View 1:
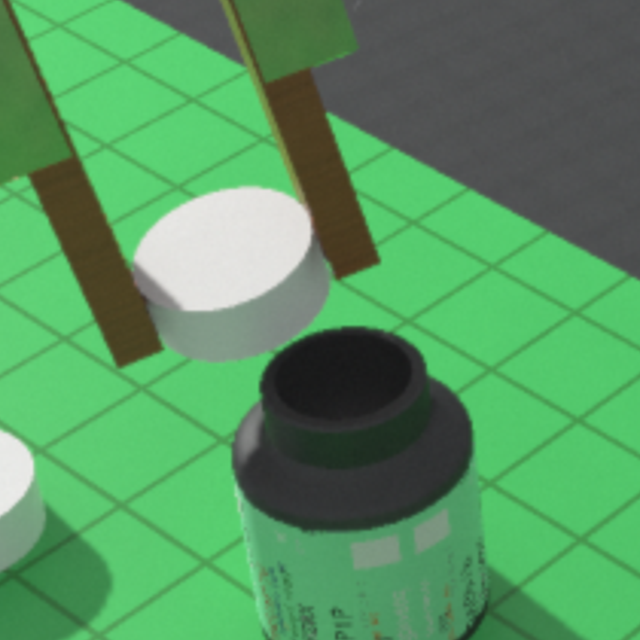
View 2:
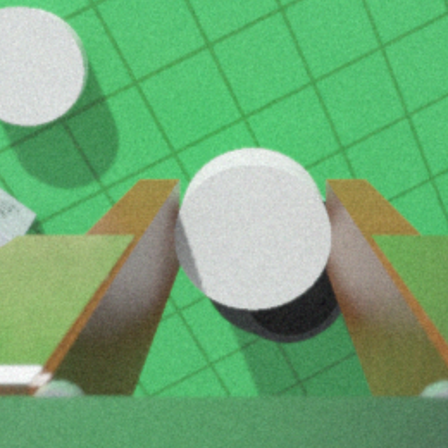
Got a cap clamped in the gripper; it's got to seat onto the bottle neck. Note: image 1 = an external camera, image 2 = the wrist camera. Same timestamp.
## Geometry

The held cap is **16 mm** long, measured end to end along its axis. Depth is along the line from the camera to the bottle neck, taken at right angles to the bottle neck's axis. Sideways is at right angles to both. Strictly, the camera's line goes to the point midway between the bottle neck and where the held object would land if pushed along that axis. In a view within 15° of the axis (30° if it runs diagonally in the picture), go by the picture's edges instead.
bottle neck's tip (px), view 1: [343, 375]
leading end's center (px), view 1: [243, 299]
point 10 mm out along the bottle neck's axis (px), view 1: [338, 340]
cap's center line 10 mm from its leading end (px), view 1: [230, 267]
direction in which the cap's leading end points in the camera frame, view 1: [0.10, 0.71, 0.70]
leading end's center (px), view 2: [252, 216]
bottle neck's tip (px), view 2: [294, 292]
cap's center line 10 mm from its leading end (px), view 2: [252, 230]
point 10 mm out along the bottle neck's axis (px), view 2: [302, 308]
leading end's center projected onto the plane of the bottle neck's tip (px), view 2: [249, 210]
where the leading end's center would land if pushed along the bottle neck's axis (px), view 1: [247, 320]
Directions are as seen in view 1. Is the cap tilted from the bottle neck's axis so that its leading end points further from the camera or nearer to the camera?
further
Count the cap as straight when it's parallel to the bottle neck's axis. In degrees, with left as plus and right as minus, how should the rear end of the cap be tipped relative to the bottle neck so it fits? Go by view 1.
-9.5°
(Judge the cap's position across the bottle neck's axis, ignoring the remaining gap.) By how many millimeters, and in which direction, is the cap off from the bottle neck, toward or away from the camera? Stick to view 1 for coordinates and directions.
25 mm away from the camera
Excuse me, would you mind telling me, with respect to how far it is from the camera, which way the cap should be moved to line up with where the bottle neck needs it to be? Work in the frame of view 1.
Nearer the camera
